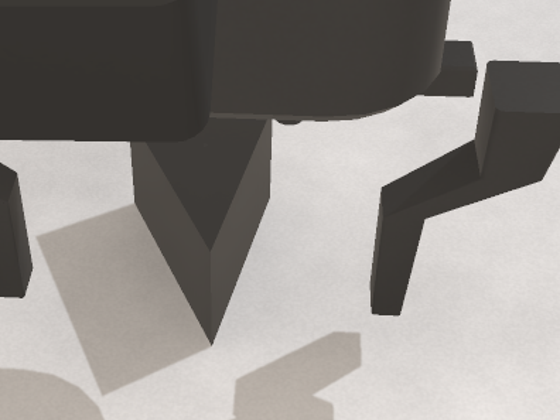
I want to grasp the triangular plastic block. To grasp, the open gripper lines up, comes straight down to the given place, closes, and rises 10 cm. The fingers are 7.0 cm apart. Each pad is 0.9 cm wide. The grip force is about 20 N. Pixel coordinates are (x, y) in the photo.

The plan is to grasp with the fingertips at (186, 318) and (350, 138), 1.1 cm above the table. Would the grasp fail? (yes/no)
no
